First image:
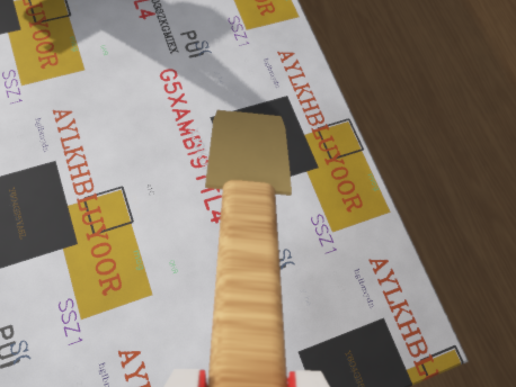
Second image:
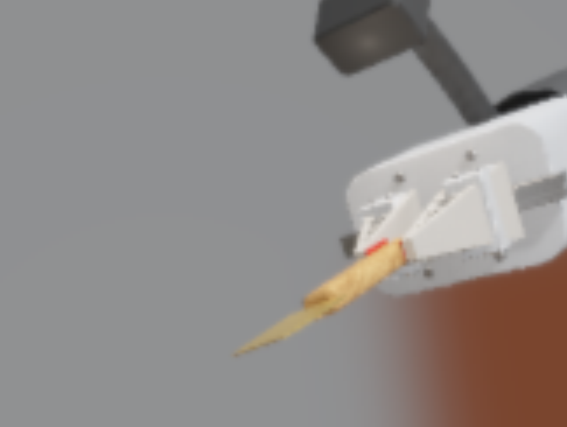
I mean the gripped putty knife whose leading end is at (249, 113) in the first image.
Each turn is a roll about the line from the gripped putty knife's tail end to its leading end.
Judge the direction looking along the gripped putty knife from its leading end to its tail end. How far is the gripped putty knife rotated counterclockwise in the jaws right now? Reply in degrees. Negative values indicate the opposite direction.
6
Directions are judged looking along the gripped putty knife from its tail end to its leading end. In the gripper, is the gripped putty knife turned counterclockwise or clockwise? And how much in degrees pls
6° clockwise
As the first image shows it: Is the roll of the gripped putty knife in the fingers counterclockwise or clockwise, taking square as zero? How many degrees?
6° clockwise
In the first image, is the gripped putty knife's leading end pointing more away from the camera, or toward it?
Away
